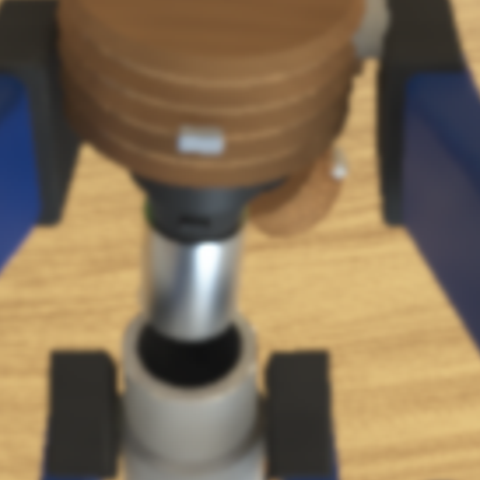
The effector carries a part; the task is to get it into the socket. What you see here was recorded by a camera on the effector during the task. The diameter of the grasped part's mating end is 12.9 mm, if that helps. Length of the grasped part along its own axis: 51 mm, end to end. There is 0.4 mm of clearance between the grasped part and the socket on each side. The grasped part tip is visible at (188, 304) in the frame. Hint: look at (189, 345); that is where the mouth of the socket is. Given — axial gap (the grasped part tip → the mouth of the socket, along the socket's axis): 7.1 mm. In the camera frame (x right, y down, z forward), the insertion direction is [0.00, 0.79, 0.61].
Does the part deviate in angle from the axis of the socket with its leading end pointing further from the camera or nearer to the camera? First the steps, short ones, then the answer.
If it were straight, the part would be seen about 37° from end-on
It's seen about 43° from end-on
Its tail end leans 43 - 37 = 6° further from the camera, so its leading end points nearer to the camera
Answer: nearer
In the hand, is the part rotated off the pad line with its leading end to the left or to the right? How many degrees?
6° left
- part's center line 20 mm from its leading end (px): (197, 190)
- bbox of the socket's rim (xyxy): [138, 305, 240, 387]
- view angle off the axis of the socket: 36°
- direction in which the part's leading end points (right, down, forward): [-0.06, 0.84, 0.54]
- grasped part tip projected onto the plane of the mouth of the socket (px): (189, 336)
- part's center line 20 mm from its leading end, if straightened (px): (186, 201)
